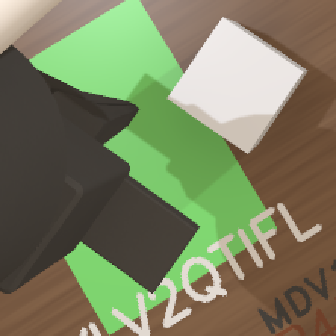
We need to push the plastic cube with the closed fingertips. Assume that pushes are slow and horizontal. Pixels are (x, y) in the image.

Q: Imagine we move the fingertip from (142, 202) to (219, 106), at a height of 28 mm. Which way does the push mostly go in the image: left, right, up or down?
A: up

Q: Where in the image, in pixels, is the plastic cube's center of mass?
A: (241, 83)

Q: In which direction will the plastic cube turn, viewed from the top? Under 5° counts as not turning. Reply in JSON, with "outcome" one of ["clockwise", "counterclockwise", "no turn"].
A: {"outcome": "no turn"}
